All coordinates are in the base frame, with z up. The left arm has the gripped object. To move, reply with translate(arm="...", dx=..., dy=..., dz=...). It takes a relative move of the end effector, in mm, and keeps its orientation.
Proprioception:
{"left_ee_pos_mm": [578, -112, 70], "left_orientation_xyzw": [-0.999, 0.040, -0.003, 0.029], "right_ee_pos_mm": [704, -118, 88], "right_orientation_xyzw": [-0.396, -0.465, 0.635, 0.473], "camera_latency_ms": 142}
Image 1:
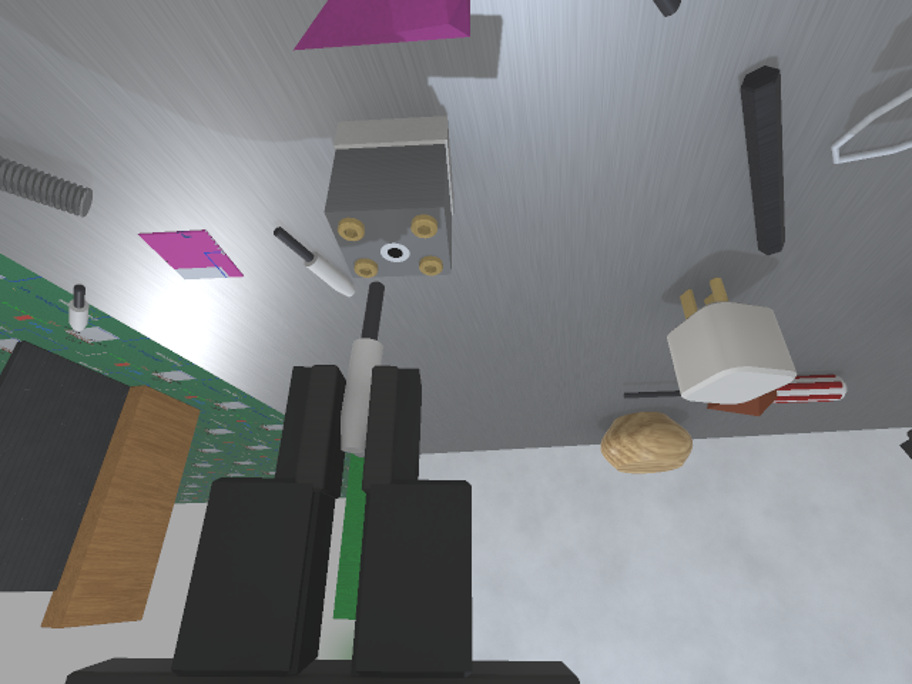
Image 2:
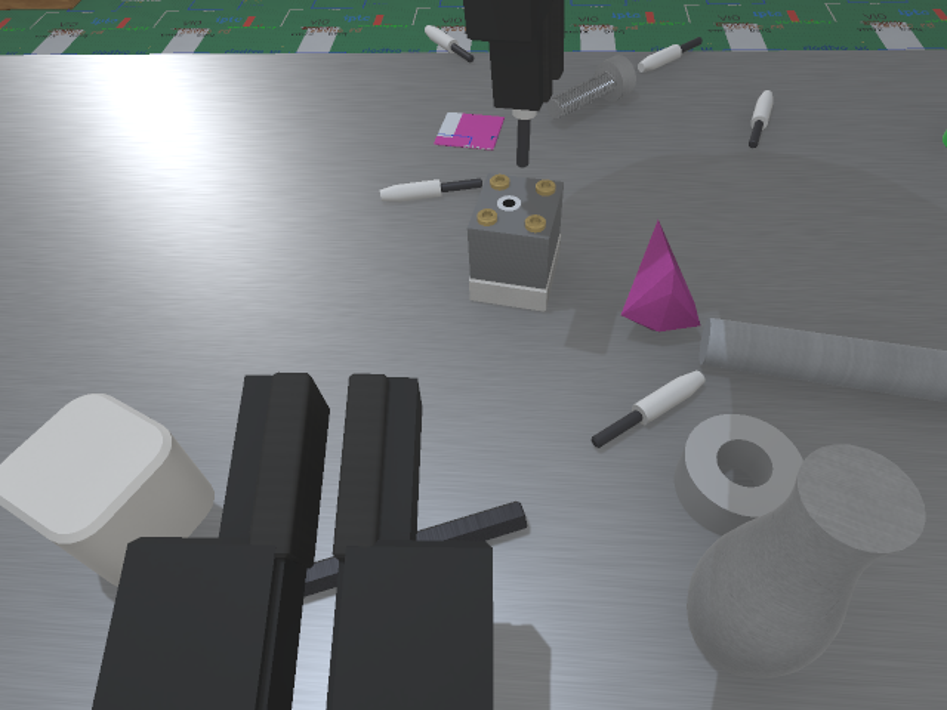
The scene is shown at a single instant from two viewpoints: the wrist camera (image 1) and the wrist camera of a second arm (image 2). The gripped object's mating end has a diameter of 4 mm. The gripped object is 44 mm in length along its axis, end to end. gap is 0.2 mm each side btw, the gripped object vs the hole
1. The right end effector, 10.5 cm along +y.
translate(arm="right", dx=0, dy=105, dz=0)
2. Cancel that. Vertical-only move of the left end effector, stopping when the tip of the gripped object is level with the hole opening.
translate(arm="left", dx=0, dy=0, dz=-13)
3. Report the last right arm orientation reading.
[-0.396, -0.465, 0.635, 0.473]
